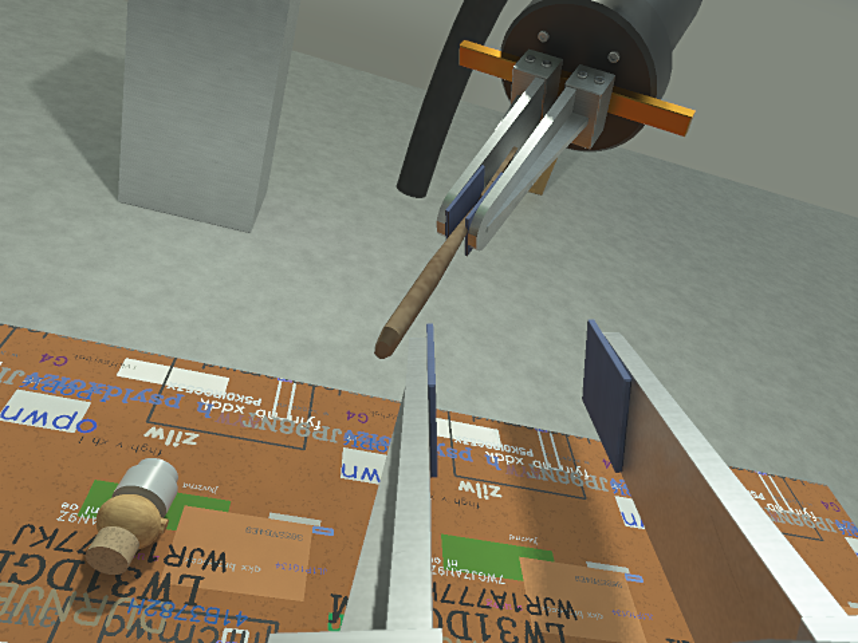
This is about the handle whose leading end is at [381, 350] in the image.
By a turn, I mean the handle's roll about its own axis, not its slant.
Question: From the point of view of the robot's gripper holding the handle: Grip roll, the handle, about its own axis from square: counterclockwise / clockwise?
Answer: Counterclockwise
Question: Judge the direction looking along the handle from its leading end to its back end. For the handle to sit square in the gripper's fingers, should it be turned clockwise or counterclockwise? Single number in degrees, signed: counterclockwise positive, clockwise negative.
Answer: 16
